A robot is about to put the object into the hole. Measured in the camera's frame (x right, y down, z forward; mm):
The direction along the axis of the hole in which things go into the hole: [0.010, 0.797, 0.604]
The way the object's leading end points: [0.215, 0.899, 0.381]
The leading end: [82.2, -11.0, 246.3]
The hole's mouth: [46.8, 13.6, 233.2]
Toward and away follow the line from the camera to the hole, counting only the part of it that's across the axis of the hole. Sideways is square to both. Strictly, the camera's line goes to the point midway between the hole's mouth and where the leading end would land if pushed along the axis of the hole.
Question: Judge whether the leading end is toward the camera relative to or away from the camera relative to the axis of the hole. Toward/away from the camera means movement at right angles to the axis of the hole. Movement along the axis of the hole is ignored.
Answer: away
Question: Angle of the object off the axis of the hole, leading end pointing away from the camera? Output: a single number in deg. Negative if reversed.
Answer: -9.7
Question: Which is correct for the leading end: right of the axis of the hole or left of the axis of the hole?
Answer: right
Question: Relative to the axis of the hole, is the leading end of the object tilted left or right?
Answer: right
